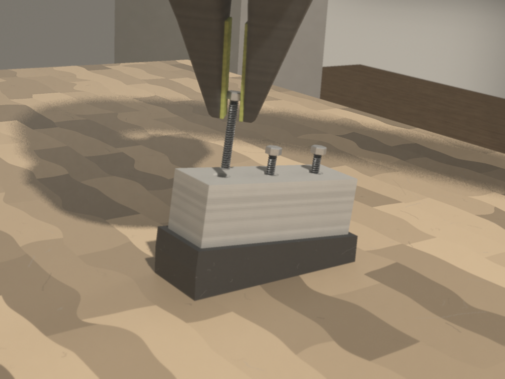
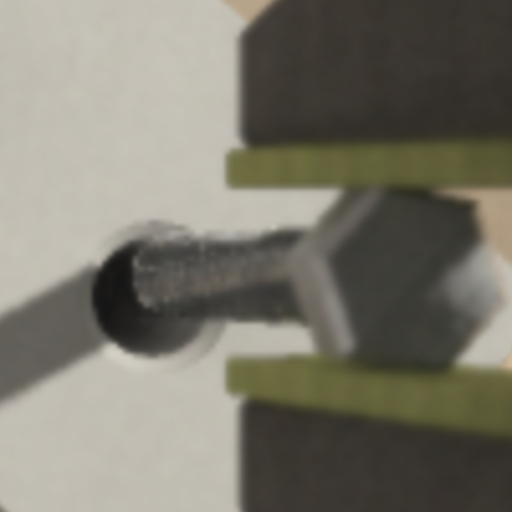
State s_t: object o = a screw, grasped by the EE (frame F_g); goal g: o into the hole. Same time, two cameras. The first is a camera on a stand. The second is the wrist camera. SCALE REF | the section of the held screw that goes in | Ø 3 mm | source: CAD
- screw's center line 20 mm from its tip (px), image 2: (360, 277)
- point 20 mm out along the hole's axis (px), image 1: (230, 111)
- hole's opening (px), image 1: (221, 175)
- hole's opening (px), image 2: (155, 297)
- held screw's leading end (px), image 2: (171, 275)
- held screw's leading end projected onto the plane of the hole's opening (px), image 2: (155, 275)
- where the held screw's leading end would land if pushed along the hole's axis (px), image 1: (224, 175)

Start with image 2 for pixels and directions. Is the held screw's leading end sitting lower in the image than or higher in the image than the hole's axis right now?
higher
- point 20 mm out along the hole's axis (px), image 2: (334, 306)
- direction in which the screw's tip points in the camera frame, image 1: [-0.14, 0.96, 0.25]
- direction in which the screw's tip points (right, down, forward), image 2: [-0.04, 0.03, 1.00]
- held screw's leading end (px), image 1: (225, 168)
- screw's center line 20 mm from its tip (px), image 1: (233, 104)

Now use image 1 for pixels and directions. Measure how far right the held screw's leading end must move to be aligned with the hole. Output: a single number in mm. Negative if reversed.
-1

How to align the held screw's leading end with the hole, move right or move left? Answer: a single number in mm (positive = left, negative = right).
+1
